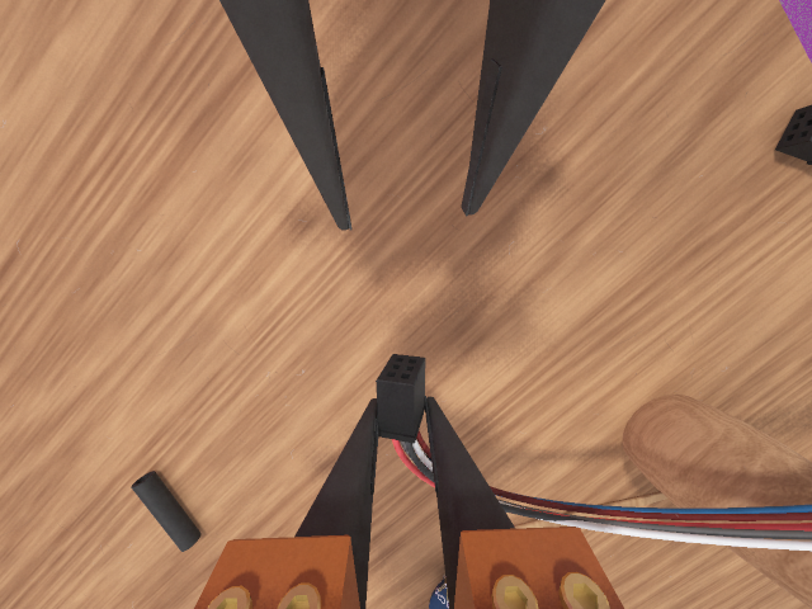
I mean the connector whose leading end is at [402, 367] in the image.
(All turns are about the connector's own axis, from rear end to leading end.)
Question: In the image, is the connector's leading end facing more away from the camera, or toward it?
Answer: toward
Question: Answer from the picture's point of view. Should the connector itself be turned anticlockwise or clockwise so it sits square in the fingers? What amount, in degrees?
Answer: 16.2 degrees anticlockwise
